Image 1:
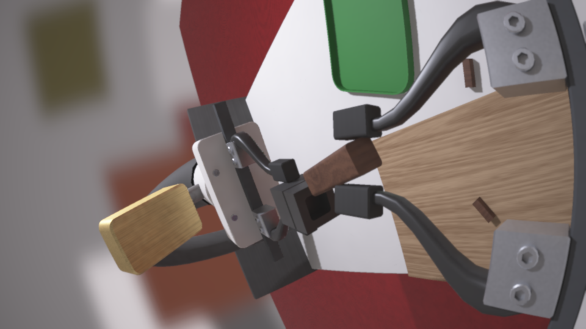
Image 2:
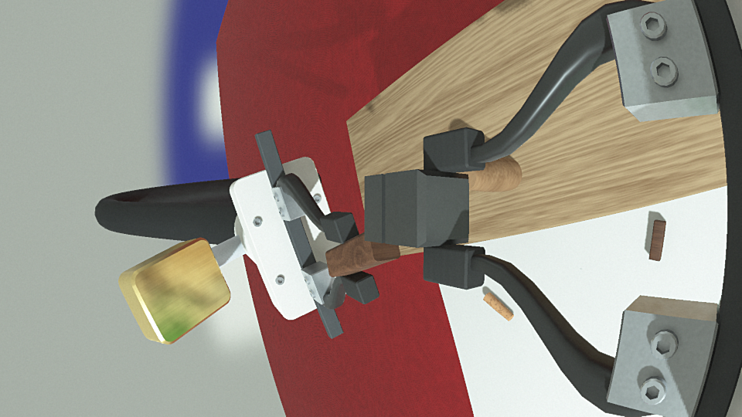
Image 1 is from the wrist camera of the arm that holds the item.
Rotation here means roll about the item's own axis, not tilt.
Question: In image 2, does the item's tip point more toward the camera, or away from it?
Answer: Toward
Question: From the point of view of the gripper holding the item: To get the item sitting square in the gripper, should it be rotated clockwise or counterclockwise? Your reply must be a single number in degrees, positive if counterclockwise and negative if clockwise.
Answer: -19
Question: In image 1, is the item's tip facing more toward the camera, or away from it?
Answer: Away
